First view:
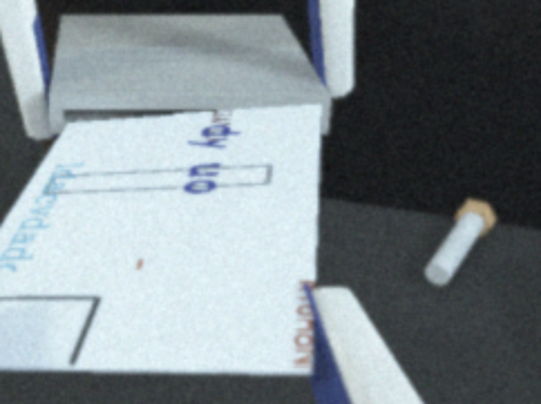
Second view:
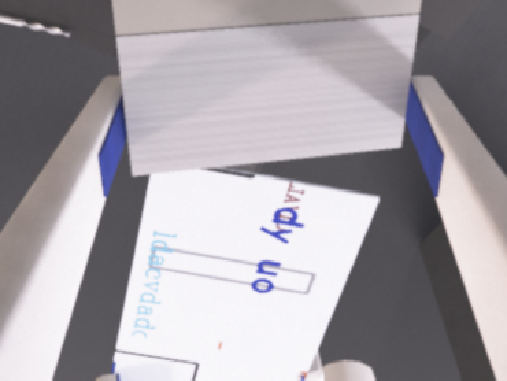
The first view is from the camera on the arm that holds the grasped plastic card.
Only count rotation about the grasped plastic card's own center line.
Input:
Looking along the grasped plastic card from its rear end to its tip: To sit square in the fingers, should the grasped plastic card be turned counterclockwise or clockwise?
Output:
Clockwise
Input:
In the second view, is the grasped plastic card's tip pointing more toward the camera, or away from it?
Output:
Toward
